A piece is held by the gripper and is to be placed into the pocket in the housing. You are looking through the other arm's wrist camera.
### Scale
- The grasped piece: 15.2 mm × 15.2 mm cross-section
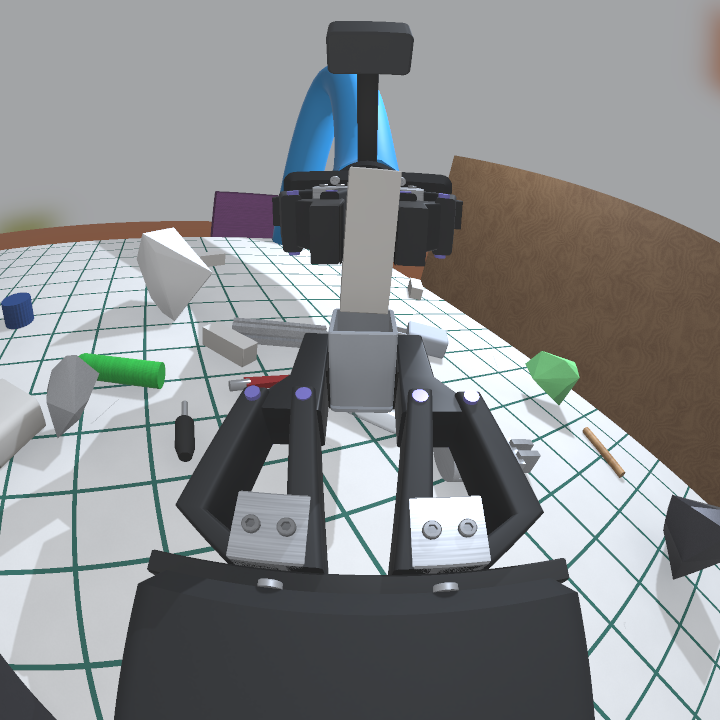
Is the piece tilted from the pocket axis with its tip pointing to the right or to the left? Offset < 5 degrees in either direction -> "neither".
neither
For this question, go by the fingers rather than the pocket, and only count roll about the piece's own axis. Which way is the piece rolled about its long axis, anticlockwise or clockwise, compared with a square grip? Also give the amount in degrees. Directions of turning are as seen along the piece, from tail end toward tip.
Anticlockwise, 4.0 degrees
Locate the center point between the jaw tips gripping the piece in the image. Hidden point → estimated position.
(368, 235)
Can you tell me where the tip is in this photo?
(362, 306)
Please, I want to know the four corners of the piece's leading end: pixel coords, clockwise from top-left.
(339, 299), (382, 301), (387, 314), (340, 312)
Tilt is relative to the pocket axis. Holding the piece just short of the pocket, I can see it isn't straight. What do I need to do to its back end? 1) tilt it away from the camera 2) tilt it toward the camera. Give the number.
2
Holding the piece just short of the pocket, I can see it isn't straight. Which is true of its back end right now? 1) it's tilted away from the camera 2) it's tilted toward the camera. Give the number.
1
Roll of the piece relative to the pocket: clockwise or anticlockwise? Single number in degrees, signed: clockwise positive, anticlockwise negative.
-3.9
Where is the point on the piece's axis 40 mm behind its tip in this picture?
(372, 186)
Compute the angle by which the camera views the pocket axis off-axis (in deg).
67.7 degrees
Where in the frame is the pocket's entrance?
(363, 319)
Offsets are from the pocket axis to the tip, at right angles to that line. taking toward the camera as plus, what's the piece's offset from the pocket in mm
-5.7 mm
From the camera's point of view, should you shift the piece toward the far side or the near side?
The near side
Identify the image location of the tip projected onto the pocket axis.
(363, 312)
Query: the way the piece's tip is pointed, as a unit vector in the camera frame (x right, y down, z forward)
[-0.07, 0.90, 0.42]
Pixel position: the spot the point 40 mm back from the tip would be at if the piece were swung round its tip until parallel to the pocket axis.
(364, 185)
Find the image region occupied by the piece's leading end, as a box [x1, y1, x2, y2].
[339, 299, 387, 314]
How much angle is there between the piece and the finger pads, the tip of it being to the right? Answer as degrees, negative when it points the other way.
-3.5
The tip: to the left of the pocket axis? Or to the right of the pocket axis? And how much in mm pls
Left, 0.3 mm
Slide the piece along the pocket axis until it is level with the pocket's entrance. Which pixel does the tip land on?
(362, 313)
